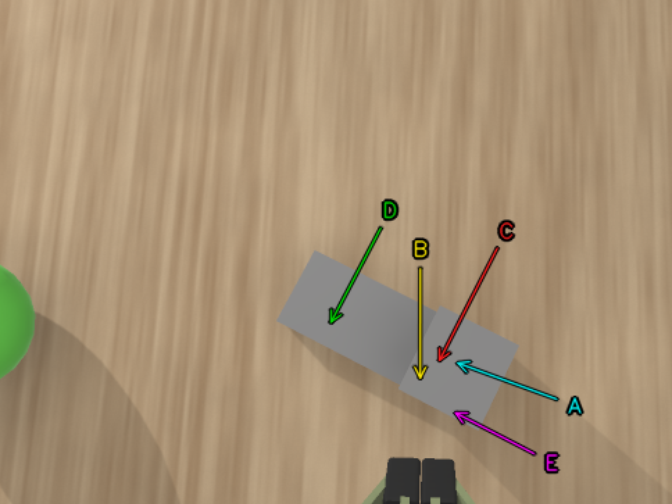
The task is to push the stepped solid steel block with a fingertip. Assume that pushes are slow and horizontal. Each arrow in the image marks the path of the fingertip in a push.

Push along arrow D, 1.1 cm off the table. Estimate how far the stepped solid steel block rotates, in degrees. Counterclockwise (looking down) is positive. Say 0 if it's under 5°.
32
